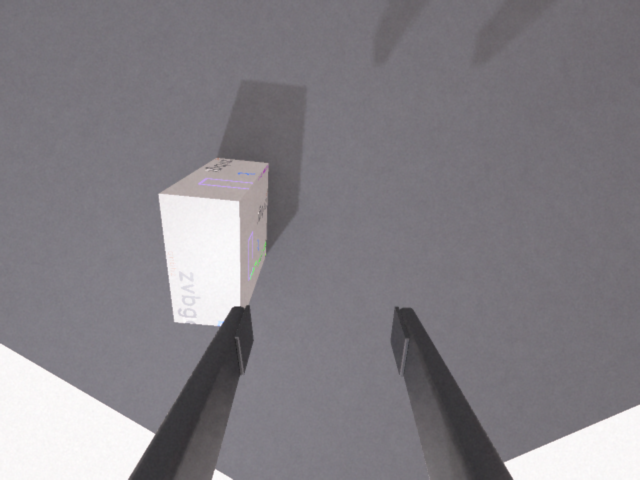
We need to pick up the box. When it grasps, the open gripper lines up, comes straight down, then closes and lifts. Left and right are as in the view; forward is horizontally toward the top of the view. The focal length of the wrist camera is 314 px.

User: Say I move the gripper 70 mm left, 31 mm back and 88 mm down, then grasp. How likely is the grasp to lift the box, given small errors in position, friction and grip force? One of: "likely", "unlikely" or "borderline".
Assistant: likely
